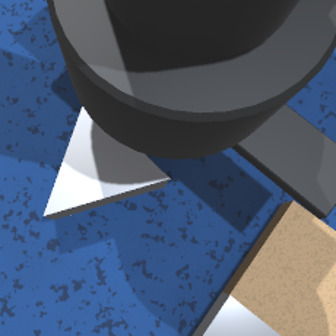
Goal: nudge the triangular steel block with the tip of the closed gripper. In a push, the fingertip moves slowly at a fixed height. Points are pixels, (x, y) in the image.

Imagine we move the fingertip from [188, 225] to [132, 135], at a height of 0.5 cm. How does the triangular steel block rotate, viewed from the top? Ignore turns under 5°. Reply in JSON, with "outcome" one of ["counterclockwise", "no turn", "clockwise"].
{"outcome": "counterclockwise"}
